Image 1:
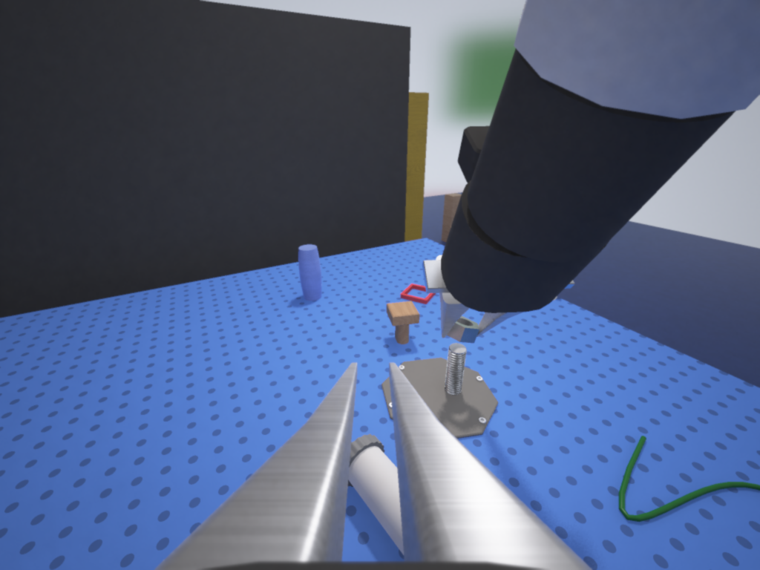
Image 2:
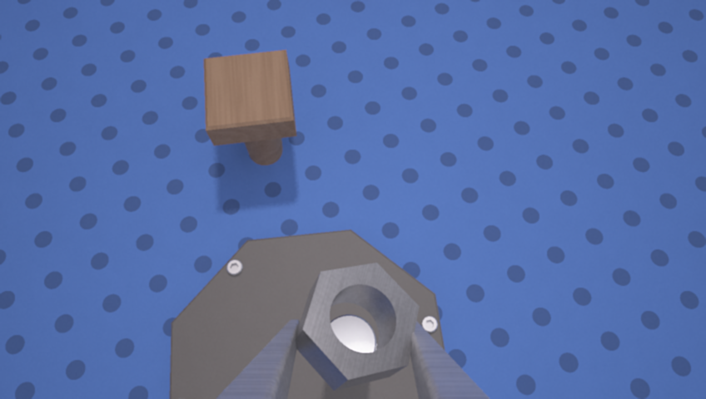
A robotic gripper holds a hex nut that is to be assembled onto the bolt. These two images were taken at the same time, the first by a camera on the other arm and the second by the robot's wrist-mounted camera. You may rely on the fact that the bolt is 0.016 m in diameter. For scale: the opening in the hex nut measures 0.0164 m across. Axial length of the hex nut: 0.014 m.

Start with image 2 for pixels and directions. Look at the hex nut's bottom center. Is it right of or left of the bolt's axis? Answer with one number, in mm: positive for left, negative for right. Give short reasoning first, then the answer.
Bottom at (348, 333), bolt at (348, 342)
Gap along the axis ≈ 12.4 mm
Pushed straight on, it lands at (348, 339)
Its miss has a component of 0.1 px right
Scale that way ≈ 3.59 px/mm
Offset = 0.1 / 3.59 = 0.0 mm
=> 0.0
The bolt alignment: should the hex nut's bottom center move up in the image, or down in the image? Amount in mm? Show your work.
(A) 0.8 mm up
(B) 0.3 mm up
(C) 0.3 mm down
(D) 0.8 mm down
Bottom at (348, 333), bolt at (348, 342)
Gap along the axis ≈ 12.4 mm
Pushed straight on, it lands at (348, 339)
Its miss has a component of 2.8 px up in the image
Scale that way ≈ 3.69 px/mm
Offset = 2.8 / 3.69 = 0.8 mm
=> D
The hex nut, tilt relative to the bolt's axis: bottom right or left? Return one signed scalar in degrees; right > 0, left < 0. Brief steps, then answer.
Bottom at (348, 333)
10 mm back along its center line: (359, 321)
If it were straight, that would be at (348, 327)
The difference has a component of 11.1 px right
At about 4.18 px/mm, that's 11.1 / 4.18 = 2.7 mm
Its back end leans asin(2.7 / 10) = 16° that way, so its bottom points left
=> -16
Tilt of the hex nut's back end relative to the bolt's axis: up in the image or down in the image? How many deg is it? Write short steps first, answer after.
Bottom at (348, 333)
10 mm back along its center line: (359, 321)
If it were straight, that would be at (348, 327)
The difference has a component of 6.1 px up in the image
At about 4.25 px/mm, that's 6.1 / 4.25 = 1.4 mm
Its back end leans asin(1.4 / 10) = 8° that way, so its bottom points down in the image
=> up, 8 deg
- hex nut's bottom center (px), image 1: (458, 335)
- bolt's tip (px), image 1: (457, 347)
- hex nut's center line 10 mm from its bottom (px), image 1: (462, 325)
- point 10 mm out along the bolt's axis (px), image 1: (458, 338)
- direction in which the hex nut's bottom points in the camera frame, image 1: [-0.25, 0.93, 0.27]
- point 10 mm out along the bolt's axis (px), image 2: (348, 337)
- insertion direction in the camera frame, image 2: [0.00, 0.38, 0.93]
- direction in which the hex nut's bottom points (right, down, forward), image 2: [-0.27, 0.49, 0.83]
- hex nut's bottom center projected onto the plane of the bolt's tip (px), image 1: (457, 347)
